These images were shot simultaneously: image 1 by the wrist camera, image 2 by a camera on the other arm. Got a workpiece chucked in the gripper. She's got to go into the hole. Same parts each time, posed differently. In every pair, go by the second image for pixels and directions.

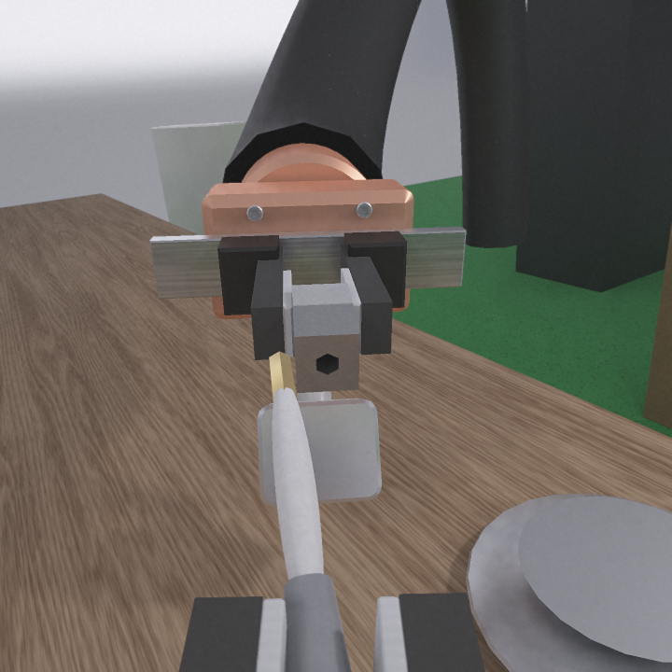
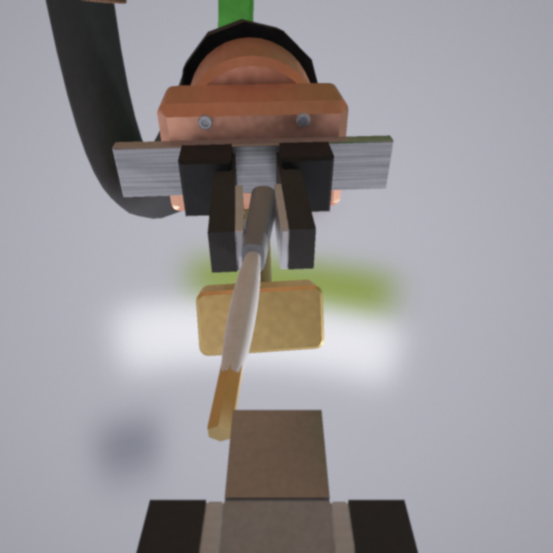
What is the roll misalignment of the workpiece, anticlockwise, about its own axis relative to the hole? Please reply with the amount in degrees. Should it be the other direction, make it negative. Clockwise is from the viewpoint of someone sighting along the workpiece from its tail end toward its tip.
0
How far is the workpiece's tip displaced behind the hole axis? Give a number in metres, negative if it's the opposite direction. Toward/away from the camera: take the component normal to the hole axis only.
0.004
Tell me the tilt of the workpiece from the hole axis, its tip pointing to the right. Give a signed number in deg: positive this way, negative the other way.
-4
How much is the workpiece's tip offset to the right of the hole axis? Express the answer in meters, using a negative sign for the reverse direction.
-0.009
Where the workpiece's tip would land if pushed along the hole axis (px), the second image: x=217, y=448

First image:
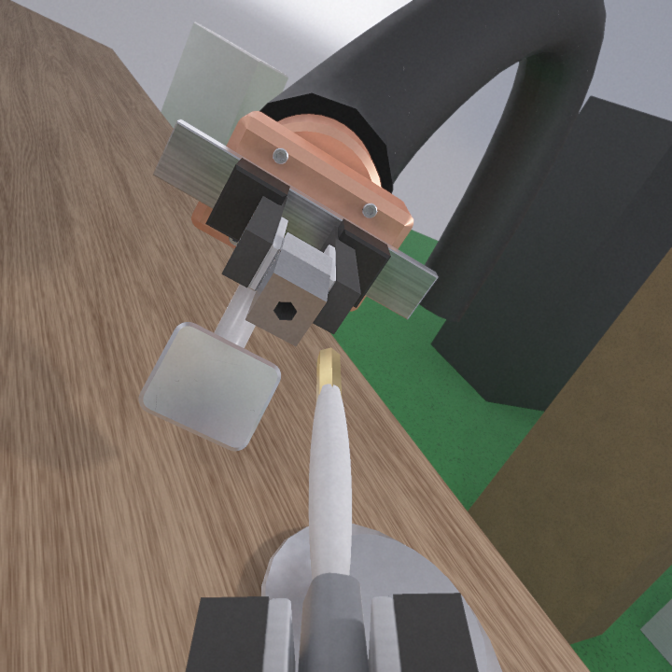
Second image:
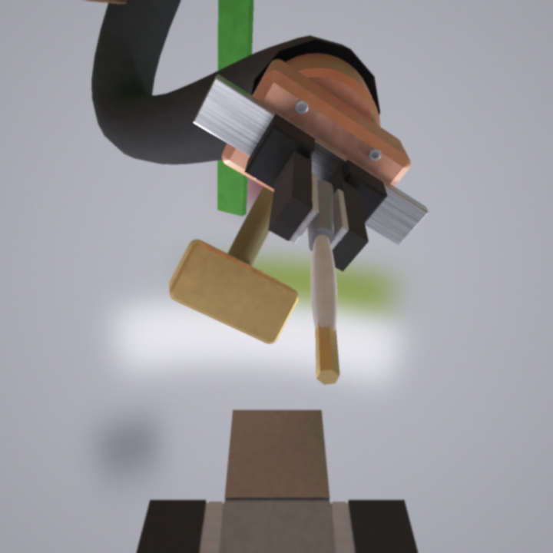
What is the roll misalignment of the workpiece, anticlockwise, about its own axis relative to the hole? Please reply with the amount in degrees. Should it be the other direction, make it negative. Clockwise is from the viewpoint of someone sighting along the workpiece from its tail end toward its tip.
16
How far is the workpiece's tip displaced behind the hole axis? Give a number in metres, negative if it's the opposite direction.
0.005
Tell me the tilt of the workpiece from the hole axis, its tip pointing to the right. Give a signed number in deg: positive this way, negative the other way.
-3
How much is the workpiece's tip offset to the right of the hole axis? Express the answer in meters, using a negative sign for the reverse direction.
0.009
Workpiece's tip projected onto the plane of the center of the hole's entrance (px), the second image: x=336, y=453

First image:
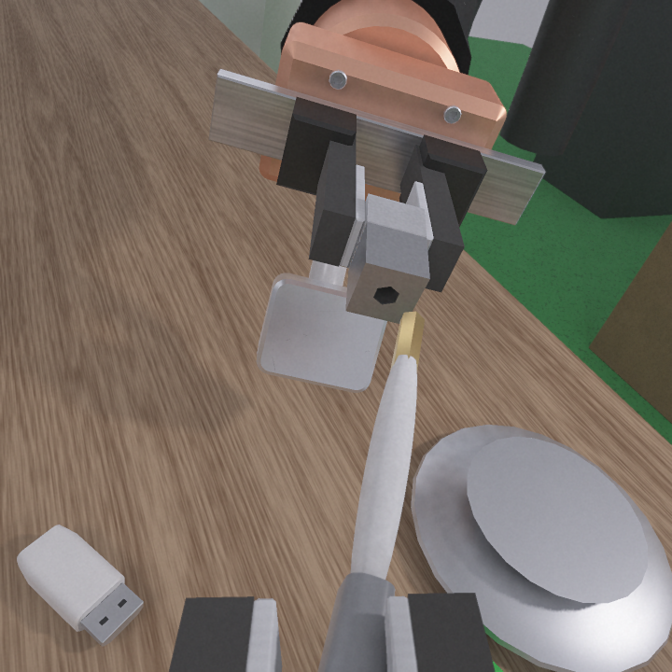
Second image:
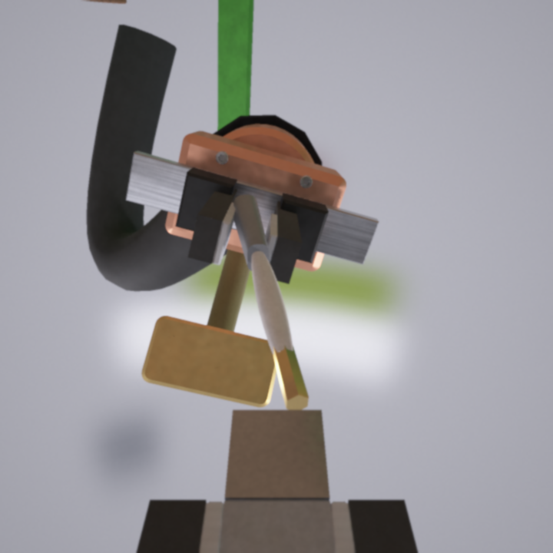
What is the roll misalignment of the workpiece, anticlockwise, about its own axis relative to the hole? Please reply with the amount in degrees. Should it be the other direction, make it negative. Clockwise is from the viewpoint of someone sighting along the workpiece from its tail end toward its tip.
2
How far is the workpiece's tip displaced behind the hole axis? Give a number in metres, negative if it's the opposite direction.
0.004
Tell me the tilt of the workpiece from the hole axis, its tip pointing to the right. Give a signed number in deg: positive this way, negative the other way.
10
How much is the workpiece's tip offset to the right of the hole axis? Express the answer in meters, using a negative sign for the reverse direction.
0.004
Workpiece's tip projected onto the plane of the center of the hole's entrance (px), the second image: x=299, y=452

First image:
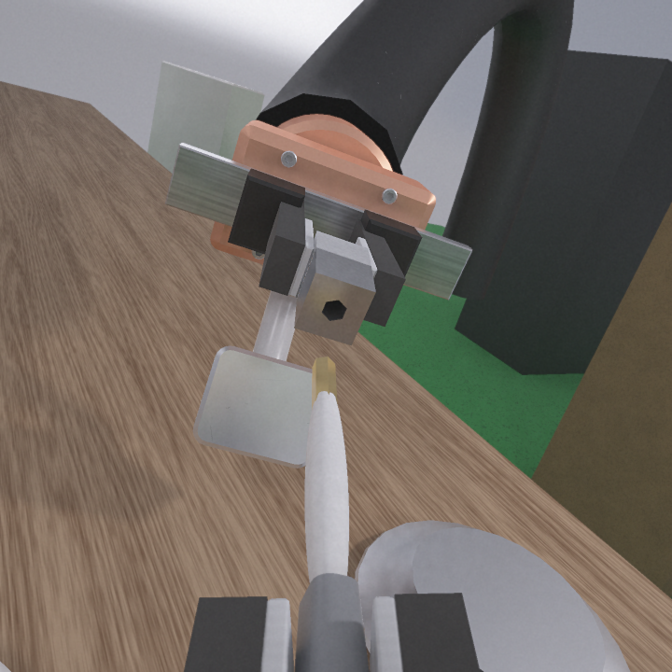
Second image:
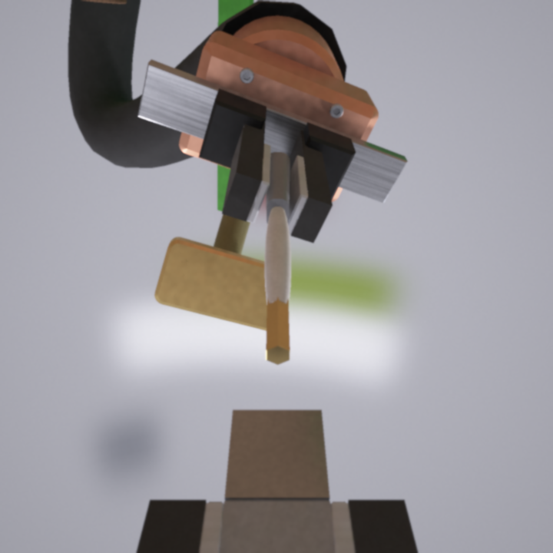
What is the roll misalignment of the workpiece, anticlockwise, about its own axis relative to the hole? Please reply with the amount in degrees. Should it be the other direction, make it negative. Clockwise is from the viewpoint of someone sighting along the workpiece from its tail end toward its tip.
0
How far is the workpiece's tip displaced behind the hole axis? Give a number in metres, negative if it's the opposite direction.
-0.007
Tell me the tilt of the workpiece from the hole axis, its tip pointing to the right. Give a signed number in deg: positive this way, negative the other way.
0
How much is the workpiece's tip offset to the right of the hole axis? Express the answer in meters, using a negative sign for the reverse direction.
0.000
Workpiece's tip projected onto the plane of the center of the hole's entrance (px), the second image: x=278, y=409

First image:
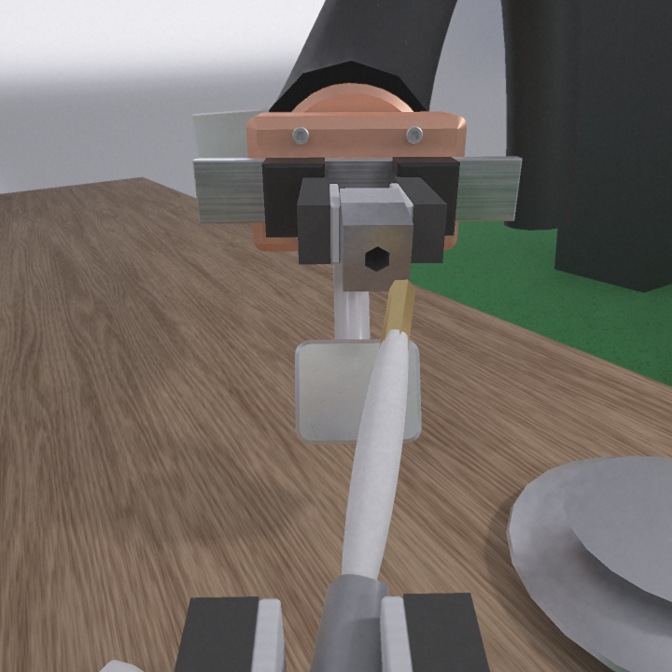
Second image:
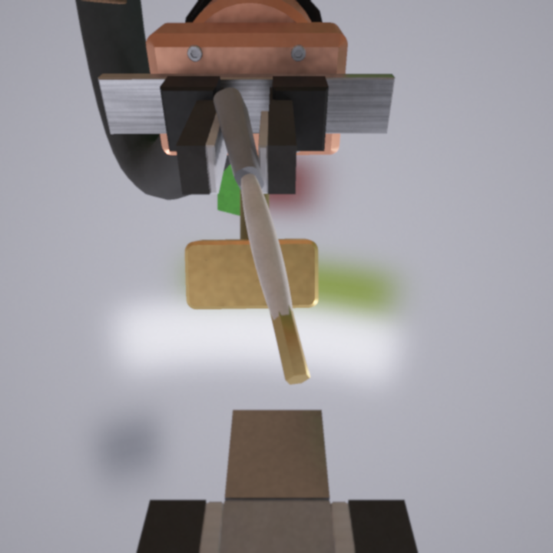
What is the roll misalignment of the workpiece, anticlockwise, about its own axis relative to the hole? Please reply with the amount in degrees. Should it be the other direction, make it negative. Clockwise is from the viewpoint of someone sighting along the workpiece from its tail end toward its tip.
-20
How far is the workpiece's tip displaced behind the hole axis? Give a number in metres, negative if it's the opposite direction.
-0.001
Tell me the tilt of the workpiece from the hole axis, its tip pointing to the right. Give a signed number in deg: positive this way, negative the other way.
11
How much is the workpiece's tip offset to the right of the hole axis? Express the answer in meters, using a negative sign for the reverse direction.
0.004
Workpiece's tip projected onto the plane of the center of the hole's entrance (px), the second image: x=300, y=434

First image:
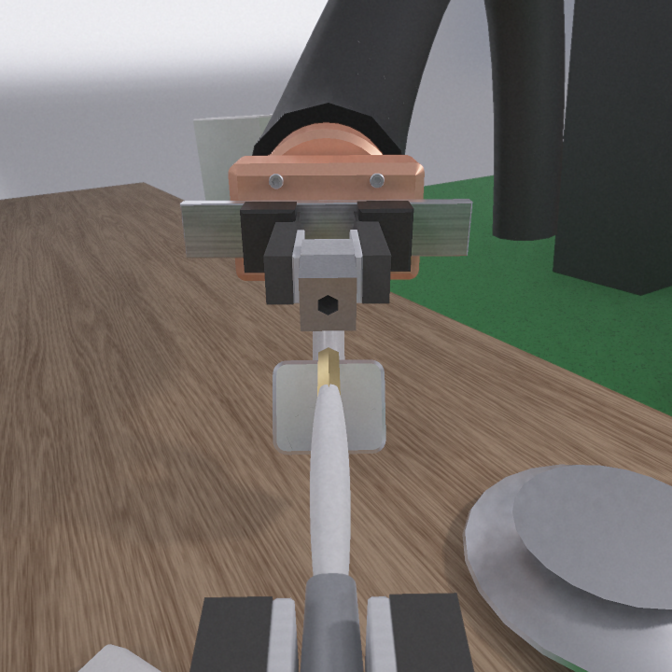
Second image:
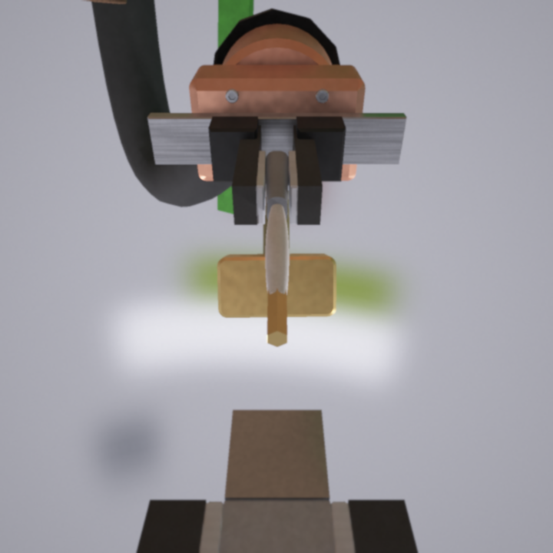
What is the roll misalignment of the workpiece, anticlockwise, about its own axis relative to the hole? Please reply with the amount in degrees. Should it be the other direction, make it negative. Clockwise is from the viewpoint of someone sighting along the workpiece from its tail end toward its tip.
0
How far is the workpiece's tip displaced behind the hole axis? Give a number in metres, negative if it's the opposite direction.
0.000
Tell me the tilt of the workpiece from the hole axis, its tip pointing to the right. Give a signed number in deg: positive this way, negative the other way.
0
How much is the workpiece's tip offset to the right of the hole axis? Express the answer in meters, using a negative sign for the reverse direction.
0.000
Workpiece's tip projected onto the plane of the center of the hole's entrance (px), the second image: x=277, y=437
